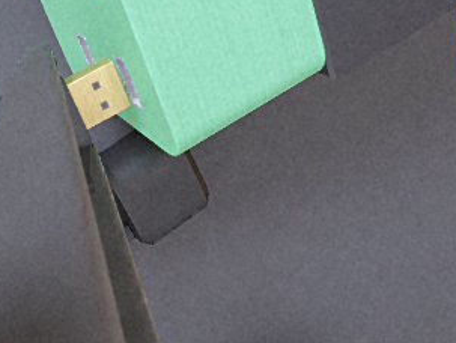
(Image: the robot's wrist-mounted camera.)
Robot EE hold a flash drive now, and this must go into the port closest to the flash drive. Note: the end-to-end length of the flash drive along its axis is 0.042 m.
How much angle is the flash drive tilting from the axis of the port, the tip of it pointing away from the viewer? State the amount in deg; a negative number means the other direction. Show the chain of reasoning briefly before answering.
If it were straight, the flash drive would be seen about 75° from end-on
It's seen about 78° from end-on
Its tail end leans 78 - 75 = 3° away from the viewer, so its tip points toward the viewer
So: -3
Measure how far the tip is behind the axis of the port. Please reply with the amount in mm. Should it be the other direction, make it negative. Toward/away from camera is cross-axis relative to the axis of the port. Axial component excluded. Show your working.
Tip at (118, 81), port at (128, 82)
Gap along the axis ≈ 2.7 mm
Pushed straight in, it lands at (128, 75)
Its miss has a component of 3.7 px toward the viewer
Scale that way ≈ 1.18 px/mm
Offset = 3.7 / 1.18 = 3.1 mm
So: -3.1
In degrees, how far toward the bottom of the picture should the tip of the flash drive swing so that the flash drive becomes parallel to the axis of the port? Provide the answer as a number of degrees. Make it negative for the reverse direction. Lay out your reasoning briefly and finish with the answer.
Tip at (118, 81)
10 mm back along its center line: (80, 101)
If it were straight, that would be at (81, 102)
The difference has a component of 1.0 px toward the top of the picture
At about 4.42 px/mm, that's 1.0 / 4.42 = 0.2 mm
Its tail end leans asin(0.2 / 10) = 1° that way, so its tip points toward the bottom of the picture
So: -1
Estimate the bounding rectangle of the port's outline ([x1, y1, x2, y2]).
[114, 56, 142, 108]
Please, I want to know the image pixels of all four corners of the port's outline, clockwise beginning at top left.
(114, 56), (124, 62), (142, 108), (132, 101)
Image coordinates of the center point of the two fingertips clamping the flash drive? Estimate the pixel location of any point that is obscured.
(61, 103)
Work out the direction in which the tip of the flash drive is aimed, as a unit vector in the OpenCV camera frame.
[0.87, -0.47, 0.13]
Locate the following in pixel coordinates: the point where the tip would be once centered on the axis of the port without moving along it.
(118, 88)
